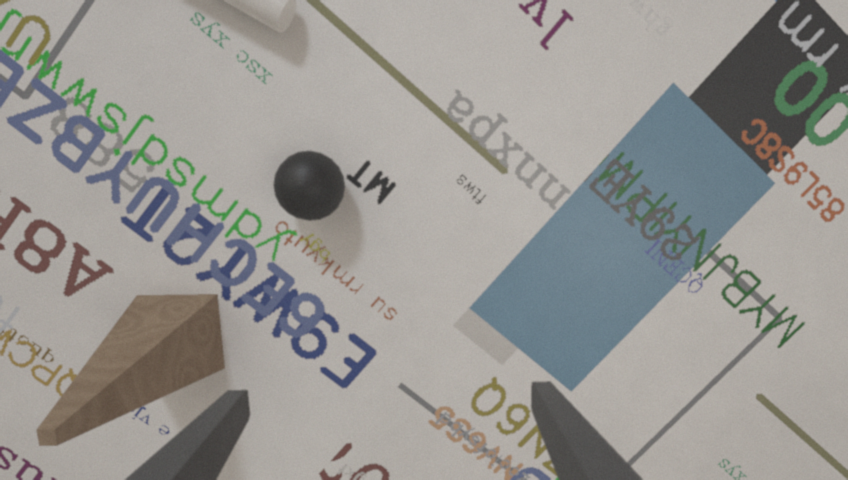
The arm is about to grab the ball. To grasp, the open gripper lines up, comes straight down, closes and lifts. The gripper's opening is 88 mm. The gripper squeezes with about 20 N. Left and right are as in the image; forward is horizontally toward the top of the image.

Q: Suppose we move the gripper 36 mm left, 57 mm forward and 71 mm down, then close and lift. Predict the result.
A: It slips out of the fingers as they lift.
